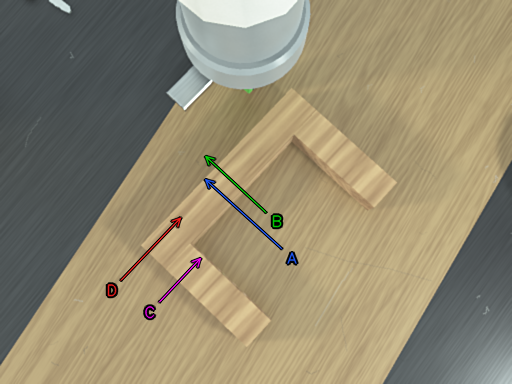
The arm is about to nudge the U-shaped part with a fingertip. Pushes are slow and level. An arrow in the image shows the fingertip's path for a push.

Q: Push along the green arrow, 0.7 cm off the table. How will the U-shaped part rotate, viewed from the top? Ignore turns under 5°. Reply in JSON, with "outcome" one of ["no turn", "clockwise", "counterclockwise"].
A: {"outcome": "no turn"}
